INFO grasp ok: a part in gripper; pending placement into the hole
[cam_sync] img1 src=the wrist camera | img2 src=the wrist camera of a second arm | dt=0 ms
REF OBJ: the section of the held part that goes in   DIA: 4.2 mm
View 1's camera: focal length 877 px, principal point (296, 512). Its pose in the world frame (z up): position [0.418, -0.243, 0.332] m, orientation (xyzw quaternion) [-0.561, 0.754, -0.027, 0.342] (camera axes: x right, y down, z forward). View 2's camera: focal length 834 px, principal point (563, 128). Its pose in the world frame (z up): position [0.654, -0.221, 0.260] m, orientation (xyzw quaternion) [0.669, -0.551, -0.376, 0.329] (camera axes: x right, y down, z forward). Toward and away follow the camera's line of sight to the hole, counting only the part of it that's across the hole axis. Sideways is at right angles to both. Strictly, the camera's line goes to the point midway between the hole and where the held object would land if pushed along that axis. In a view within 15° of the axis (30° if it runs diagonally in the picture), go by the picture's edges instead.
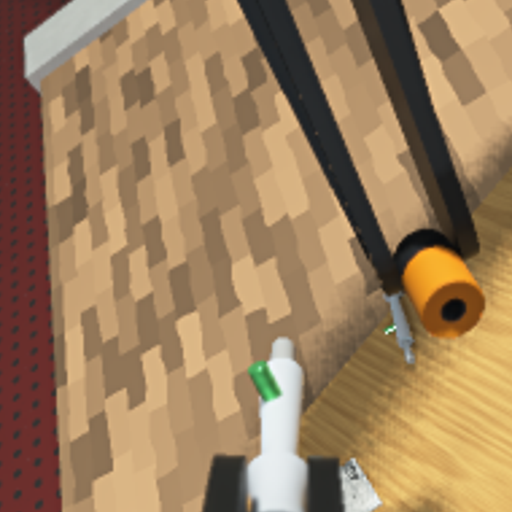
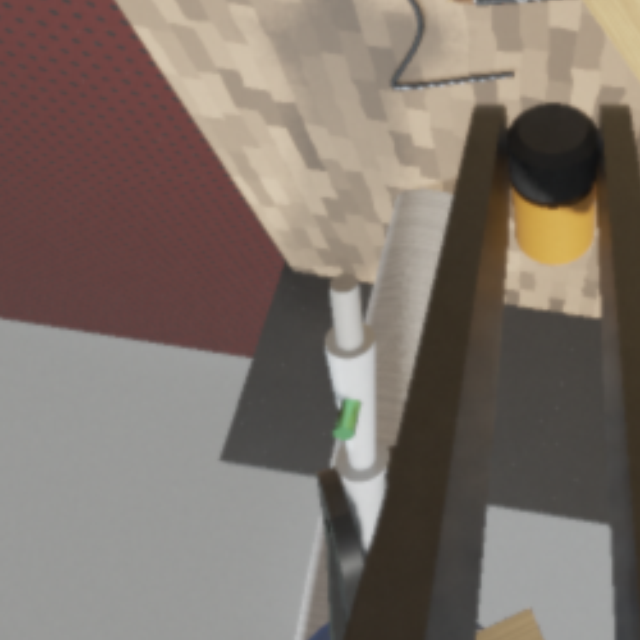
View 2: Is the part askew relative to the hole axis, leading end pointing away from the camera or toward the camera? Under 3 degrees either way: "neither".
away
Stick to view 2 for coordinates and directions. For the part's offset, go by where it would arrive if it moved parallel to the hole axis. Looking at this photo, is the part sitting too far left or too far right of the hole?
It's sitting too far left.
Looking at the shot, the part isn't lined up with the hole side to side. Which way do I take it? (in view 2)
Right
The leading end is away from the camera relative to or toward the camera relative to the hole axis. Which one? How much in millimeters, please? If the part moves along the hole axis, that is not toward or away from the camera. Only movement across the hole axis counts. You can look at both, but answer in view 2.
1.2 mm toward
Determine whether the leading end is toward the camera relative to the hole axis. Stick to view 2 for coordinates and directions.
yes
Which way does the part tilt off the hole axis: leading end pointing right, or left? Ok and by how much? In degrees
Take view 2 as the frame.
7 degrees right
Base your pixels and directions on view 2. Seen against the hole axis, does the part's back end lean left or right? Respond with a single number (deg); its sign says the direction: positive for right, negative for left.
-7
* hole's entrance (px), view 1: (453, 310)
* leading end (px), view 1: (283, 348)
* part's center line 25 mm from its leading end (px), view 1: (280, 410)
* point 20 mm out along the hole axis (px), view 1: (486, 367)
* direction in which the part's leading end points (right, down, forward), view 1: [0.00, -0.56, 0.83]
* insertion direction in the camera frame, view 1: [-0.15, -0.65, 0.74]
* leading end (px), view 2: (344, 283)
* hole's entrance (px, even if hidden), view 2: (554, 232)
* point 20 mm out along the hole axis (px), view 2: (555, 301)
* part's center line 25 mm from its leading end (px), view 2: (354, 386)
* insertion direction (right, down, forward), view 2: [0.00, -0.68, -0.73]
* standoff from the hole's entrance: 0.5 mm
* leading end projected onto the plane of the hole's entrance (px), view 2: (343, 281)
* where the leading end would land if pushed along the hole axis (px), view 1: (282, 346)
